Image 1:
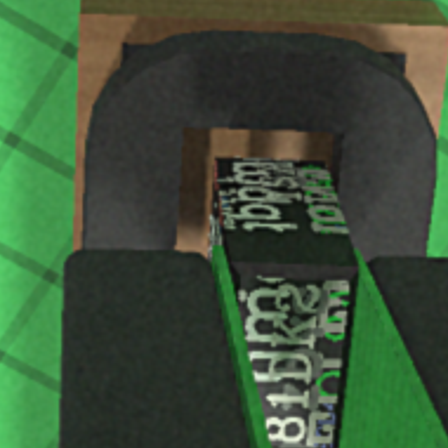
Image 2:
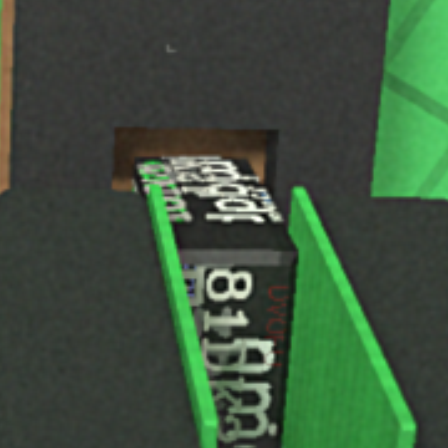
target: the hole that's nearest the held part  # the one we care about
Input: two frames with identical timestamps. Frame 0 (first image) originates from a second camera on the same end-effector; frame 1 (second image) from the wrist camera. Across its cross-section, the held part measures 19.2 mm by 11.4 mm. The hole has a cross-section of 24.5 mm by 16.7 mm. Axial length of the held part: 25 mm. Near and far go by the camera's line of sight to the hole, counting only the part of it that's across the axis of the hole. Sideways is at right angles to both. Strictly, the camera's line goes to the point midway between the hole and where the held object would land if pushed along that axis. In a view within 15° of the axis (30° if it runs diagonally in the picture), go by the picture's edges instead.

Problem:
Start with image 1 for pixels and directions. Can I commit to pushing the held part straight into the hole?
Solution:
Yes. It's lined up and straight, so guide it straight in.
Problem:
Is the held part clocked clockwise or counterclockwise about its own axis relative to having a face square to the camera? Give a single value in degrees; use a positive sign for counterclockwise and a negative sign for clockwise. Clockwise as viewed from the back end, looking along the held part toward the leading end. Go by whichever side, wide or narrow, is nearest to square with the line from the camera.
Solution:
-15
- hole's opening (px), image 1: (254, 236)
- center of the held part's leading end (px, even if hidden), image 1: (261, 237)
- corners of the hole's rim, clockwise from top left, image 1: (183, 127), (344, 133), (322, 339), (170, 333)
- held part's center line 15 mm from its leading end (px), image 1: (275, 307)
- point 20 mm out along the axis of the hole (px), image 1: (274, 332)
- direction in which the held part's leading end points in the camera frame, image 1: [0.02, -0.37, 0.93]
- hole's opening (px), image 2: (189, 241)
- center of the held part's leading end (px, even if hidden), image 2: (183, 242)
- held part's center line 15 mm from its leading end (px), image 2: (207, 305)
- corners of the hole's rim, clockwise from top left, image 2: (114, 126), (279, 129), (261, 351), (103, 349)
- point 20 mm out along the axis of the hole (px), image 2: (222, 328)
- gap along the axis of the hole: 0.2 mm
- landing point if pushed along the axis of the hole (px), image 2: (183, 241)
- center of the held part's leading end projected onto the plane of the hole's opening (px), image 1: (261, 236)
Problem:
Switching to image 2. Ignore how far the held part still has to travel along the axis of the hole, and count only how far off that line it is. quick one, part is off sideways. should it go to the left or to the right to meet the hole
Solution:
to the right
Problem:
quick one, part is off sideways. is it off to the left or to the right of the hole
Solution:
to the left
